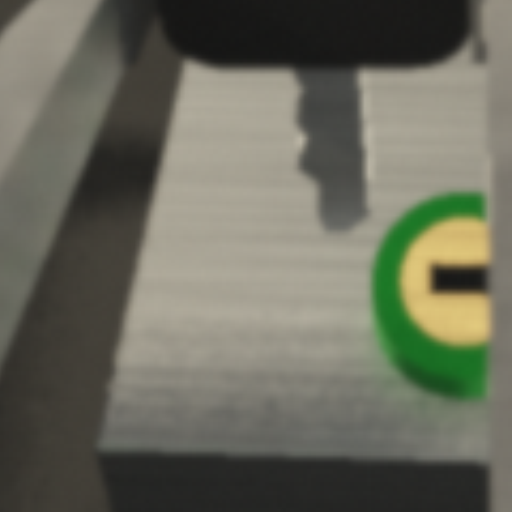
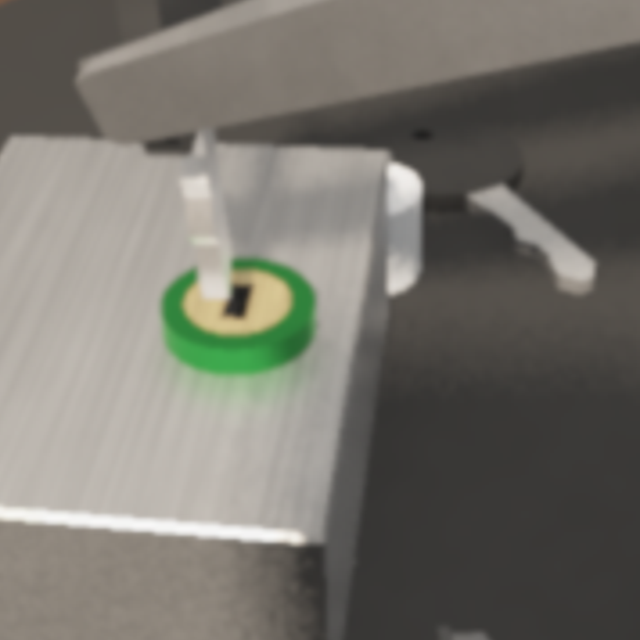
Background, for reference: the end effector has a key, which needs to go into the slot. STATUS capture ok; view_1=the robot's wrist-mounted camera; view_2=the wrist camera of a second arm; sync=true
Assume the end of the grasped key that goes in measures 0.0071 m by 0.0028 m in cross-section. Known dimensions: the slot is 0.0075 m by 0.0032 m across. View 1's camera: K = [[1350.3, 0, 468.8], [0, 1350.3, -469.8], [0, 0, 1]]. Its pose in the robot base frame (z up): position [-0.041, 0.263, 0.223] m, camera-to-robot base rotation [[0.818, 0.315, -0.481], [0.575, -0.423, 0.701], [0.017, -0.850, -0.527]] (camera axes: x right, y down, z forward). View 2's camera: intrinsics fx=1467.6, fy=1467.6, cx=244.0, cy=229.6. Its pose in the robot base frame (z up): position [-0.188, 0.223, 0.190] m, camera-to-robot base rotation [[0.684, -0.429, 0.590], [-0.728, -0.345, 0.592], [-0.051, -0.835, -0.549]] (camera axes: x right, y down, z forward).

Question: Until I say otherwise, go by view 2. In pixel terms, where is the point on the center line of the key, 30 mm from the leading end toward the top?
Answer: (182, 57)
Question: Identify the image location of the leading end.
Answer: (217, 292)
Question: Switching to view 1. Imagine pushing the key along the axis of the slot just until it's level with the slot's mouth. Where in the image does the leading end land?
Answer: (340, 279)
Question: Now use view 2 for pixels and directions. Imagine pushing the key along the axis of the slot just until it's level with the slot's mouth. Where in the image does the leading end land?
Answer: (222, 366)
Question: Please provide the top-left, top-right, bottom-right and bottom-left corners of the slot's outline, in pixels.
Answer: (230, 283), (255, 284), (245, 320), (219, 318)
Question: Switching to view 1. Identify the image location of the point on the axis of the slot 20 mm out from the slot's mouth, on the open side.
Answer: (467, 163)
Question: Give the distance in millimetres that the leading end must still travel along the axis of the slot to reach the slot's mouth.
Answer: 10.6 mm
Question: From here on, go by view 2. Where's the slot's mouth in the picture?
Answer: (237, 301)
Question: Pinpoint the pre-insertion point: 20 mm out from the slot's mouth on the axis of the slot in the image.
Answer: (228, 162)
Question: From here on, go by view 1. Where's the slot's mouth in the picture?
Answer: (464, 279)
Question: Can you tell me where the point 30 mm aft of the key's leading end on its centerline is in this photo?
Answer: (318, 8)
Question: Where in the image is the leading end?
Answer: (337, 220)
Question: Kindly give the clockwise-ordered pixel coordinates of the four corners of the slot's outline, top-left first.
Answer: (429, 263), (500, 265), (500, 296), (427, 293)
